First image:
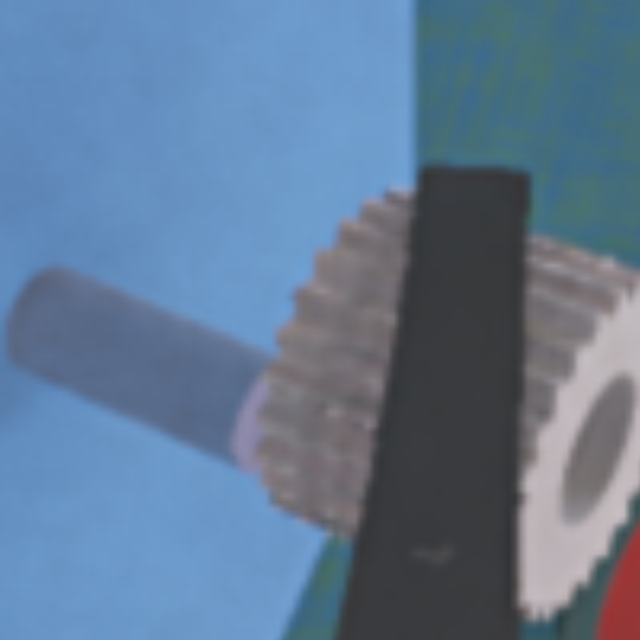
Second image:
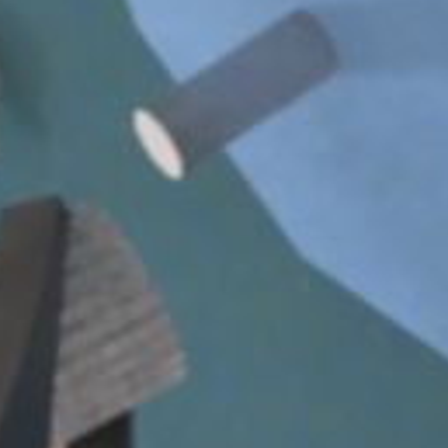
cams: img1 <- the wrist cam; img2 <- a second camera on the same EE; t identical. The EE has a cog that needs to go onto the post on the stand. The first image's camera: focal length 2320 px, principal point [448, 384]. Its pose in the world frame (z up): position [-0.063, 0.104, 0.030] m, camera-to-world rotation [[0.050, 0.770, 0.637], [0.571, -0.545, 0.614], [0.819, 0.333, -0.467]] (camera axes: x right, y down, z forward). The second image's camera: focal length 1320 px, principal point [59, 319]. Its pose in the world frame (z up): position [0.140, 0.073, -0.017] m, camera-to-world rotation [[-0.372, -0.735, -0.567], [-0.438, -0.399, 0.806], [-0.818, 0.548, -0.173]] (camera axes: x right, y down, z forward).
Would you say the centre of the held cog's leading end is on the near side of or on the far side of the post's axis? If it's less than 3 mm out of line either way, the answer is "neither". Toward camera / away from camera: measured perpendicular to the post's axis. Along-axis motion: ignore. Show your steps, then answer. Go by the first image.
The first image: leading end at [351, 352], post at [272, 418]
The second image: leading end at [133, 291], post at [157, 144]
Let g be the gap along the axis, d the offset away from the first image's camera, and s the offset downward in the first image
s ≈ -7.0 mm
In the first image it looks 3.3 mm out along the axis: 0.85 g + 0.52 d + 0.01 s = 3.3
In the second image it looks 13.9 mm across the axis (down is positive): -0.98 d - 0.2 s = 13.9
Solving: g = 11.8 mm, d = -12.8 mm
=> Near side
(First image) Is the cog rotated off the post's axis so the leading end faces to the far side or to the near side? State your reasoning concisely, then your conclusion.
If it were straight, the cog would be seen about 60° from end-on
It's seen about 66° from end-on
Its back end leans 66 - 60 = 6° to the far side, so its leading end points to the near side
=> Near side
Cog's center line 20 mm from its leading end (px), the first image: [592, 447]
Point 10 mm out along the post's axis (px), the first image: [372, 461]
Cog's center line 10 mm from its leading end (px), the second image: [64, 327]
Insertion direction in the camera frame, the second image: [0.82, -0.55, 0.17]
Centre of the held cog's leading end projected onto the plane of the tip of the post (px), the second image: [207, 241]
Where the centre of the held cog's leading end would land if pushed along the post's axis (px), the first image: [226, 301]
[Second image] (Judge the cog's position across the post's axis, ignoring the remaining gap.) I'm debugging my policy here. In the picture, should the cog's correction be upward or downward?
Upward
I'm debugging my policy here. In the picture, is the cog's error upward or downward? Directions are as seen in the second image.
Downward
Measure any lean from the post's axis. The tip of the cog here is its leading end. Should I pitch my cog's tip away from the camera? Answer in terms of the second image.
Yes.
